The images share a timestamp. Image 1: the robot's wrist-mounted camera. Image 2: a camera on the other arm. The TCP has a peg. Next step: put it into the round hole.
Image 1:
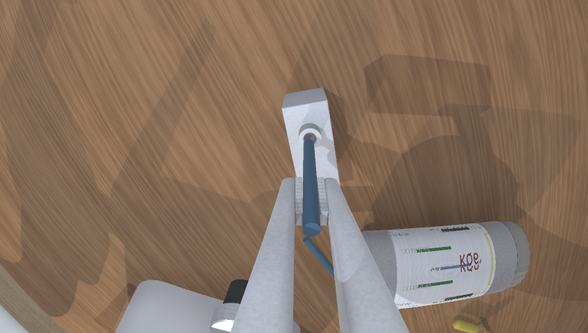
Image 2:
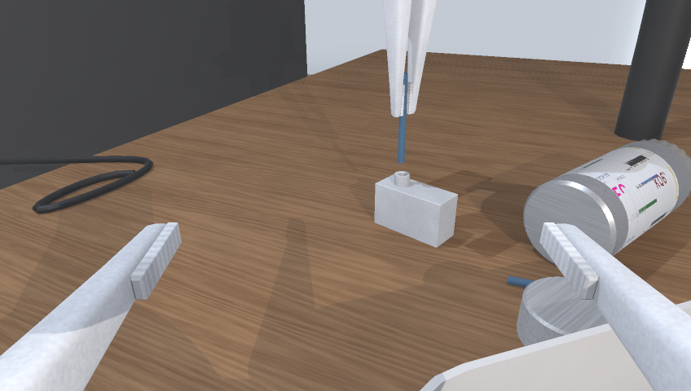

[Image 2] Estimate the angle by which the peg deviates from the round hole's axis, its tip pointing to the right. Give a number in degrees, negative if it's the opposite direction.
+1

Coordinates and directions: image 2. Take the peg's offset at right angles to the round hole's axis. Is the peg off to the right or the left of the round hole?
It's off to the left.

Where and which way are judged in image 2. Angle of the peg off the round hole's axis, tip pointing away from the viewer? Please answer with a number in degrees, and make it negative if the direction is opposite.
0
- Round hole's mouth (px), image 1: [310, 139]
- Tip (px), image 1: [308, 144]
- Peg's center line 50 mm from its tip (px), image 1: [311, 214]
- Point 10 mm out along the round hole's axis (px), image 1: [310, 147]
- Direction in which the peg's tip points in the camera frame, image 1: [0.02, -0.42, 0.91]
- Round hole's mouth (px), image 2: [402, 174]
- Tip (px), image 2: [401, 162]
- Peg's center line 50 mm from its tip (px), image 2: [403, 84]
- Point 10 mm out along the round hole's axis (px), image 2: [403, 159]
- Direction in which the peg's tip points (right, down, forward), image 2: [0.02, 0.90, 0.44]
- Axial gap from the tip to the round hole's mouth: 8 mm
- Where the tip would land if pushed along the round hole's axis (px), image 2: [400, 173]
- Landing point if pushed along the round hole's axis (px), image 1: [308, 137]

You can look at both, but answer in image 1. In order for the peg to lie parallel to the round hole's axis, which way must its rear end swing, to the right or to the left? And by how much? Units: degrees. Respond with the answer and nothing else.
0 degrees

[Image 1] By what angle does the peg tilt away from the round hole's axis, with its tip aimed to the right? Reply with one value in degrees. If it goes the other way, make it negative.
0
